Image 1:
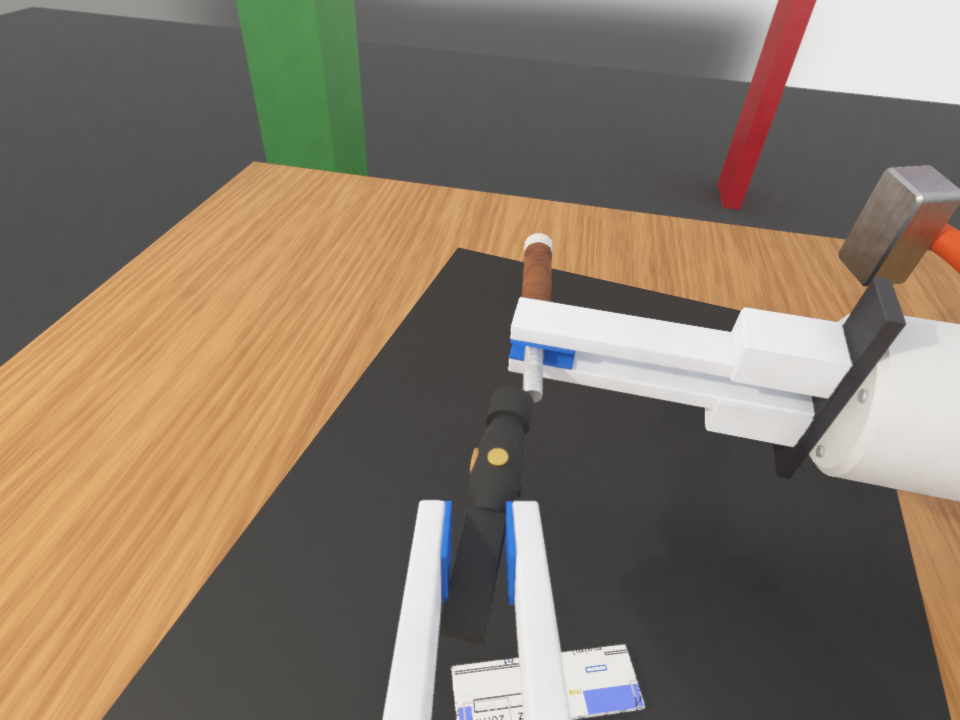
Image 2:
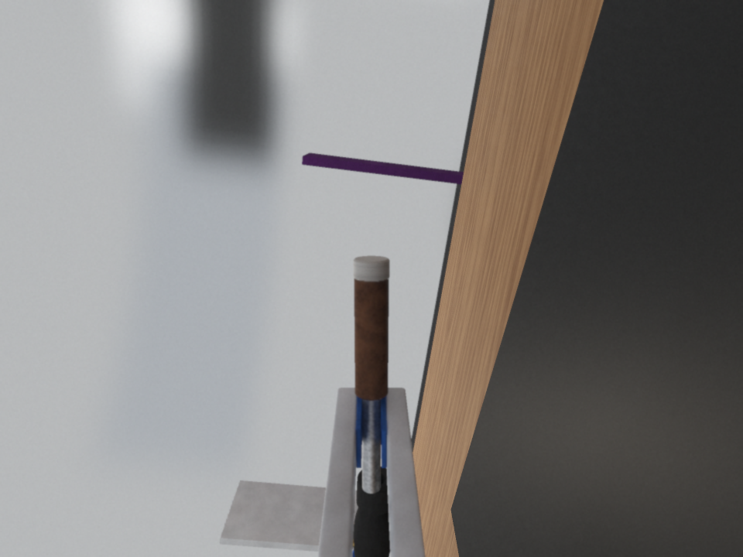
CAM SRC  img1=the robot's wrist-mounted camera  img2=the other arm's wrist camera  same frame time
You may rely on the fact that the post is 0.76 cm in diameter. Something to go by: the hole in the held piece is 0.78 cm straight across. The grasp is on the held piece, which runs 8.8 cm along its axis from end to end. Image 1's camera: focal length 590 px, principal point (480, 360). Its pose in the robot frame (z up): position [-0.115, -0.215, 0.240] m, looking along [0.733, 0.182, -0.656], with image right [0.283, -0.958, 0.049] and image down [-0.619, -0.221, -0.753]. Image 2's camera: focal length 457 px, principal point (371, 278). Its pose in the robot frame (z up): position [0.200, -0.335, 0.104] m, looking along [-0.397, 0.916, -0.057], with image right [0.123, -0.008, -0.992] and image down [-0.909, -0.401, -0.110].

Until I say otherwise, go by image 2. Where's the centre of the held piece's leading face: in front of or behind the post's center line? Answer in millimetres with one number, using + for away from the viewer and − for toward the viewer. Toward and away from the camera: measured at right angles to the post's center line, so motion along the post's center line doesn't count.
7.2
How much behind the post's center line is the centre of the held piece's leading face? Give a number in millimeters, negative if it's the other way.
7.2
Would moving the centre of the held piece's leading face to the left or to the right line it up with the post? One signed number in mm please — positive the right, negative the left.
-1.9
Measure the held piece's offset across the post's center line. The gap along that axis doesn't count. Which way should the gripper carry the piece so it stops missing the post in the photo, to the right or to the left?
It should carry it to the left.
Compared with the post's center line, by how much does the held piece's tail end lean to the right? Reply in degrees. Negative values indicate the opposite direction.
-3
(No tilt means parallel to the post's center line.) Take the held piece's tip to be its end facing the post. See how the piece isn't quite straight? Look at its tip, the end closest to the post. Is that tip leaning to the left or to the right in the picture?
Right
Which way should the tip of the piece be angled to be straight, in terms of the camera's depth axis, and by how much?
Away from the camera, 6°
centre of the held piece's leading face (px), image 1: (512, 400)
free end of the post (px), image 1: (532, 396)
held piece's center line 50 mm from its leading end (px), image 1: (488, 514)
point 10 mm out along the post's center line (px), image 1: (531, 417)
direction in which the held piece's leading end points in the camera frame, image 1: [0.20, -0.69, 0.69]
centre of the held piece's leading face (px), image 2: (376, 478)
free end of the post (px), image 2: (371, 487)
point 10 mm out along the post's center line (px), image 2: (371, 508)
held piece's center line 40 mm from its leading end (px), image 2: (371, 549)
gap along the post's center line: 1.1 mm
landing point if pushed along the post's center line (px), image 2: (376, 476)
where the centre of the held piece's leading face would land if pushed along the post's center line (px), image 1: (513, 398)
